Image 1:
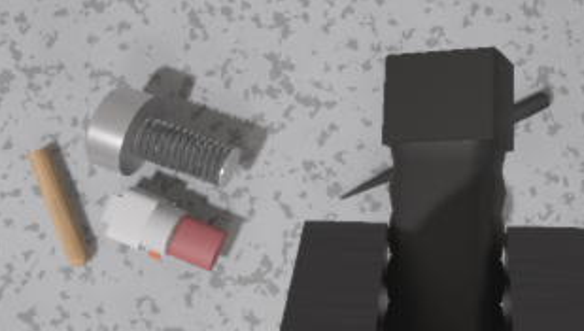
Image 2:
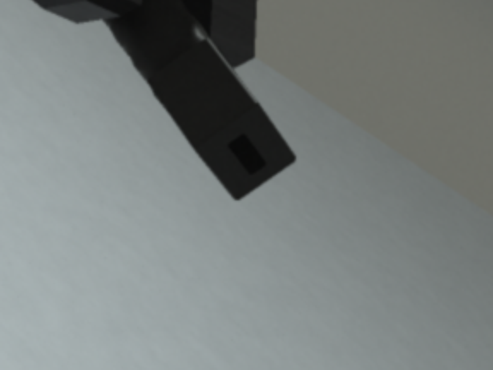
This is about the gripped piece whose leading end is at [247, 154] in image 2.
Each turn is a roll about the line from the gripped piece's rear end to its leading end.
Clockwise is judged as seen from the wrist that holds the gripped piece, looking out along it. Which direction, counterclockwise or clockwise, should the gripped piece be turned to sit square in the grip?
Clockwise

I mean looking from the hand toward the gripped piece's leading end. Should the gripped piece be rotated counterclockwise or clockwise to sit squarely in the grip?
Clockwise

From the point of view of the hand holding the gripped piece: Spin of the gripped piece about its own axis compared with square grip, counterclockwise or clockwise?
Counterclockwise

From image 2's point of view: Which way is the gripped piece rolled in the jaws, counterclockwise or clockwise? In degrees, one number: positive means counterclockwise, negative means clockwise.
-19.3
